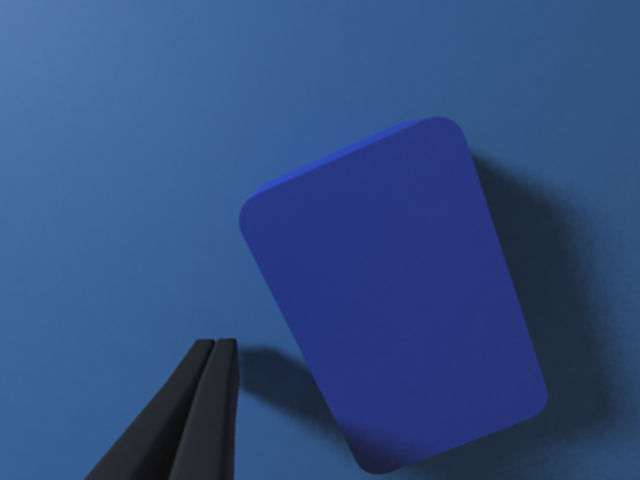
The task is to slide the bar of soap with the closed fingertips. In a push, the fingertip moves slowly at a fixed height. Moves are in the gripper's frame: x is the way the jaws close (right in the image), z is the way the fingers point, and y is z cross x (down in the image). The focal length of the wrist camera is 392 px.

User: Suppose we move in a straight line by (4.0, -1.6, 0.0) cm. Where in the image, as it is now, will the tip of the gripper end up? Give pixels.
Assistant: (353, 307)

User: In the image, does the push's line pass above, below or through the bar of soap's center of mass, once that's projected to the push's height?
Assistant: Through it

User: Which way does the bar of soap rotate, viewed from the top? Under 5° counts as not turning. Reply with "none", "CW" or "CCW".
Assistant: none
